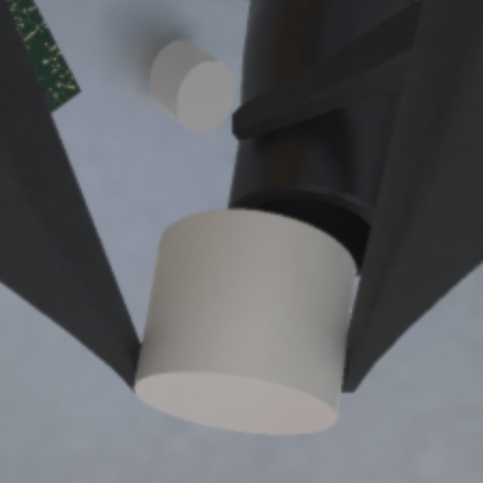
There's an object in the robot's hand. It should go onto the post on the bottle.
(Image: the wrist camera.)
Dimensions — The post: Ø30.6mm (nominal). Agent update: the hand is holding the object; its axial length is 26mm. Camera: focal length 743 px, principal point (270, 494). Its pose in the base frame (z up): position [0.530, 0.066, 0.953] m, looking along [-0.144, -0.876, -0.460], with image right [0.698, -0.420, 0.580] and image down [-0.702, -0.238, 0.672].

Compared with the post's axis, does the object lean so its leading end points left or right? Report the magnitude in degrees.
left, 0.4°
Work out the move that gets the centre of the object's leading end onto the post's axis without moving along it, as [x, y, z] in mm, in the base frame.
[3.9, -6.5, 4.4]
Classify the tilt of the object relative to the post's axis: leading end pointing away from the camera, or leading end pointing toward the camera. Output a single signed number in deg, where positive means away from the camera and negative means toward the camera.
-2.3
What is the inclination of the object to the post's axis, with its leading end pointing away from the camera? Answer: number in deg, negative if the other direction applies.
-2.3
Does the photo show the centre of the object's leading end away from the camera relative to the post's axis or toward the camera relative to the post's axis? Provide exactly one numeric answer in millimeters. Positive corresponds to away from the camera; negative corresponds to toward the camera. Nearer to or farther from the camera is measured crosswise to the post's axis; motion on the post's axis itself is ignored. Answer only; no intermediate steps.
-2.9
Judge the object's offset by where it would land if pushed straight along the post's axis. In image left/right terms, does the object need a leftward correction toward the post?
No
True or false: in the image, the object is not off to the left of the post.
False
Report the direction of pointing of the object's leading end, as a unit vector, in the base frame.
[0.76, 0.04, -0.65]
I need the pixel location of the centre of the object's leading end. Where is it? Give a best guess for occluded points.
(257, 262)
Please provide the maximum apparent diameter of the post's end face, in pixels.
164 px
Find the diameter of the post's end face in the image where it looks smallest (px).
88 px
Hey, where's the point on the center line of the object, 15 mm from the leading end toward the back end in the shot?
(245, 344)
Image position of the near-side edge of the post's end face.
(318, 192)
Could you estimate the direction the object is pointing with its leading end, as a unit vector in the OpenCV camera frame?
[0.13, -0.98, 0.16]
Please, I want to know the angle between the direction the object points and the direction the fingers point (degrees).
91.6°
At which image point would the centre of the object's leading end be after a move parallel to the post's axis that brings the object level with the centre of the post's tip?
(263, 223)
